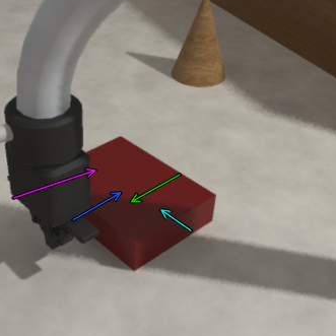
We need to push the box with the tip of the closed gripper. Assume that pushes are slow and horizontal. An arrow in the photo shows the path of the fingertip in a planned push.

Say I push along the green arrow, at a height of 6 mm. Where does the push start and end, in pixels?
From (179, 174) to (131, 201)

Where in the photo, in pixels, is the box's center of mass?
(126, 196)

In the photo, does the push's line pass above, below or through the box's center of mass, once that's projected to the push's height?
Through it

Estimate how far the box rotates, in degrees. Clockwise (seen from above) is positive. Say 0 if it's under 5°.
0
